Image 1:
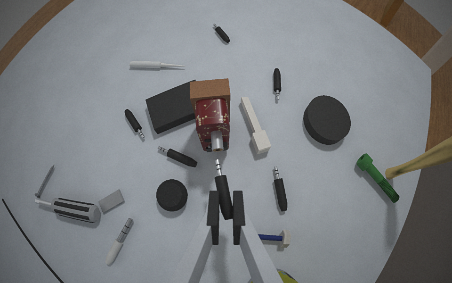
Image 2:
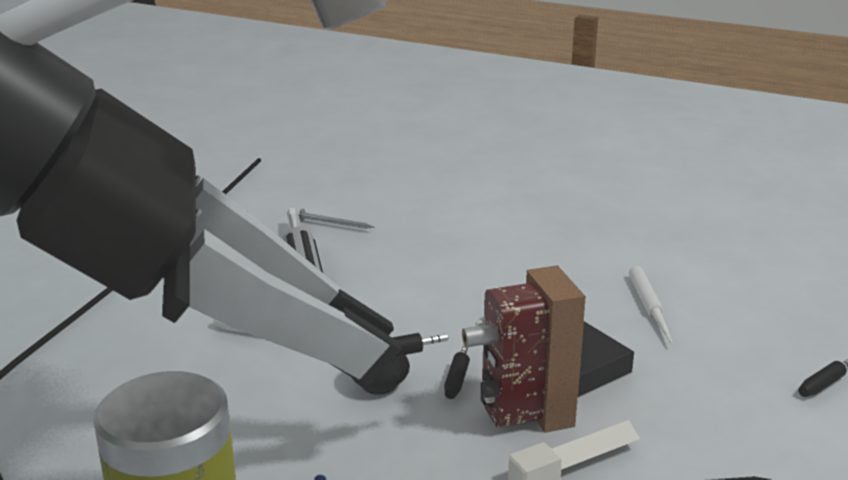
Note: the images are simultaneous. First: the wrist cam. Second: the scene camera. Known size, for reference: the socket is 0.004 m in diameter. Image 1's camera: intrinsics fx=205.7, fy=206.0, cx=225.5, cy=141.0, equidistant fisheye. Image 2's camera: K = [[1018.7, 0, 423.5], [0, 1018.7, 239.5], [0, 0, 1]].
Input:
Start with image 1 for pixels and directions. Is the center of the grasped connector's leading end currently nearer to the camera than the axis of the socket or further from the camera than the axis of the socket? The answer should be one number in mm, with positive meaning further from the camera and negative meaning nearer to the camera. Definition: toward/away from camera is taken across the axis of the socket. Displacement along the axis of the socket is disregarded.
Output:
-1
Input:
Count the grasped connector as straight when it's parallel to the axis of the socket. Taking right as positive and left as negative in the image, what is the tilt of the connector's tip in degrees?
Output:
-6°
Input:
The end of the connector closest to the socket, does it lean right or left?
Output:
It leans left.
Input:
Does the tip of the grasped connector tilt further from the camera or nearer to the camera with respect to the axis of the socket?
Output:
further
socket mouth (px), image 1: (217, 150)
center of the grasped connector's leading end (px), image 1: (217, 159)
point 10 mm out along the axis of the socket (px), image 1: (218, 162)
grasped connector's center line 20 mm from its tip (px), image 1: (221, 184)
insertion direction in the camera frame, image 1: [-0.10, -0.94, 0.34]
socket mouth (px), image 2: (464, 337)
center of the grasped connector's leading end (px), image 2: (447, 337)
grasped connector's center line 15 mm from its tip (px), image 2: (417, 342)
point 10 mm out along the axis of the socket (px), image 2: (444, 341)
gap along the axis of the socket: 8 mm
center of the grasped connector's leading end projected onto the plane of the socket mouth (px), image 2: (463, 334)
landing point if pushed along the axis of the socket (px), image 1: (216, 149)
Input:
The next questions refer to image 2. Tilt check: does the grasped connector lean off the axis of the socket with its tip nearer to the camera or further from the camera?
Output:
further
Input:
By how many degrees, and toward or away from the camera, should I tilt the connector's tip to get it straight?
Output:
6 degrees, toward the camera.
